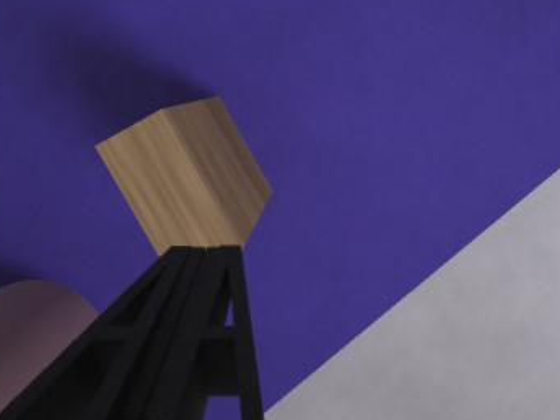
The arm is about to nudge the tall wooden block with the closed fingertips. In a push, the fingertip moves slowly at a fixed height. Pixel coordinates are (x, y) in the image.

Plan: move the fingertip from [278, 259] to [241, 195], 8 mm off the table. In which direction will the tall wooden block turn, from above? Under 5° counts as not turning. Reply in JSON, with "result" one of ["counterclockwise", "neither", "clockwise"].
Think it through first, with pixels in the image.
In the image, it goes mostly up.
The center of mass is at [201, 173]. Projected to the push's height, it's at [220, 158].
The push's line passes through the center of mass.
Pushing up, through the center of mass, slides it with almost no turn.
Answer: {"result": "neither"}
